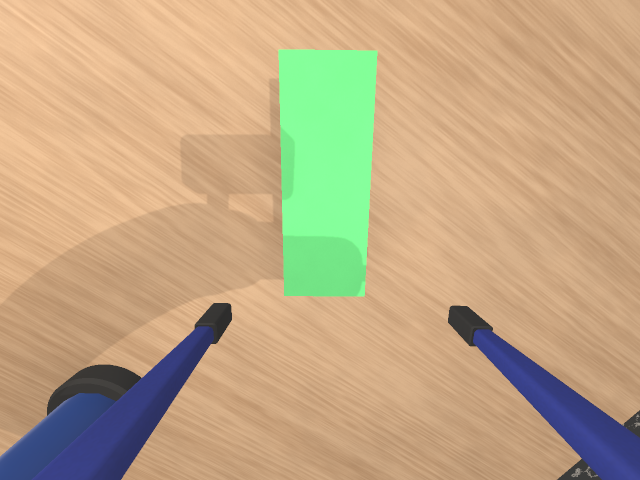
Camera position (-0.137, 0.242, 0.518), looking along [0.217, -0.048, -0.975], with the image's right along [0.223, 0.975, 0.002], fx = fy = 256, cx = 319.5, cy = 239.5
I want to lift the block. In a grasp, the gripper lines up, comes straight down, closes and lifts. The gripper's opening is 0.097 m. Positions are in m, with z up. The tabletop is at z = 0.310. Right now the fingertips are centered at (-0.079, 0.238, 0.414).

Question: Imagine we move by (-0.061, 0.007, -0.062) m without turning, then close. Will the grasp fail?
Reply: No.

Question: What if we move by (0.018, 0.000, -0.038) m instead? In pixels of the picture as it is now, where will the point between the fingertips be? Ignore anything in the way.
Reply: (341, 308)

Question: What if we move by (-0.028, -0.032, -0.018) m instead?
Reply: (263, 257)

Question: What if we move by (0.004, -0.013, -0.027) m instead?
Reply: (315, 300)

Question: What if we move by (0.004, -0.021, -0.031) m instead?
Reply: (302, 299)

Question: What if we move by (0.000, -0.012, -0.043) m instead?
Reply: (315, 282)

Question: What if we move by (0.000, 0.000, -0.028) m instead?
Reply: (336, 287)

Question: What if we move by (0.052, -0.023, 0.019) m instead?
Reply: (315, 455)

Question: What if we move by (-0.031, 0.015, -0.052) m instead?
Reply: (347, 221)
